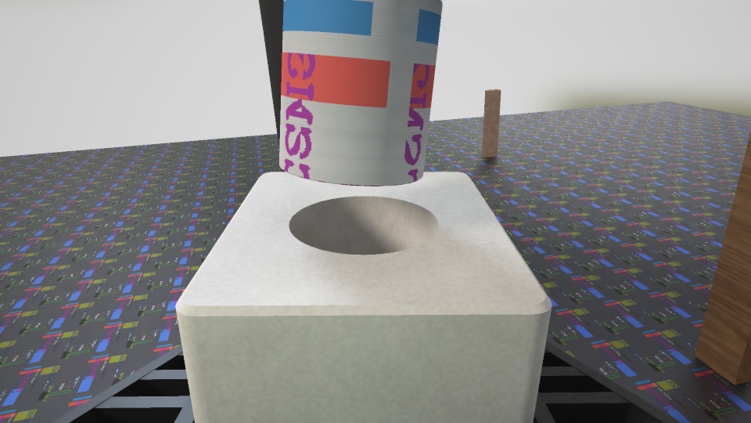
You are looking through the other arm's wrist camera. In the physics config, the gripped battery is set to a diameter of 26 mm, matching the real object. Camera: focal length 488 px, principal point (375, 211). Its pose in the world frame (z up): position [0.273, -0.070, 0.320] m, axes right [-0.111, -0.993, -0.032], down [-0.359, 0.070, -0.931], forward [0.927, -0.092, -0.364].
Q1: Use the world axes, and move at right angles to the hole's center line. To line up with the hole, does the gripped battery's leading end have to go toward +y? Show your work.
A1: Move to the right ≈ 2.2 mm, along [-0.08, -1.00, -0.04]
Move further from the camera ≈ -0.6 mm, along [1.00, -0.08, 0.01]
y: 2.2 × -1.0 + -0.6 × -0.08 = -2.2 mm
Answer: No
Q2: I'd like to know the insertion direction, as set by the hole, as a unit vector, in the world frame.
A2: [0.01, 0.04, -1.00]
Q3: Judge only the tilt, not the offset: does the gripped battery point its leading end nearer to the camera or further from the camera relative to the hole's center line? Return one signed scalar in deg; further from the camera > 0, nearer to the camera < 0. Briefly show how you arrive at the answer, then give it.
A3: If it were straight, the gripped battery would be seen about 73° from end-on
It's seen about 78° from end-on
Its rear end leans 78 - 73 = 5° further from the camera, so its leading end points nearer to the camera
Answer: -5
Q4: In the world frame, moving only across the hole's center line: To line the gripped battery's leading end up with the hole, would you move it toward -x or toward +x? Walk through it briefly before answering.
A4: Move to the right ≈ 2.2 mm, along [-0.08, -1.00, -0.04]
Move further from the camera ≈ -0.6 mm, along [1.00, -0.08, 0.01]
x: 2.2 × -0.08 + -0.6 × 1.0 = -0.8 mm
Answer: -x
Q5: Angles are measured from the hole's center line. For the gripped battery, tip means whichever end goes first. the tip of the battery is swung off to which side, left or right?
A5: left
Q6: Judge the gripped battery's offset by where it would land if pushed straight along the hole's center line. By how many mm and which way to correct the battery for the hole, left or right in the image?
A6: 2.2 mm right
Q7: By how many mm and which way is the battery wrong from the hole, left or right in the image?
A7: 2.2 mm left
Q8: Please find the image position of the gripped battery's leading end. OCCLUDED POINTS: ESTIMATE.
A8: (351, 169)
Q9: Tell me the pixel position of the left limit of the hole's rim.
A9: (289, 221)
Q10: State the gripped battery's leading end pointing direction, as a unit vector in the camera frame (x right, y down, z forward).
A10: [-0.08, 0.95, 0.29]
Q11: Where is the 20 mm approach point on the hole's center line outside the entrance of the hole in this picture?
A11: (363, 114)
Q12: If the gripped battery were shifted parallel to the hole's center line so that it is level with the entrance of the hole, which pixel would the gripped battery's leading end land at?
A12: (352, 220)
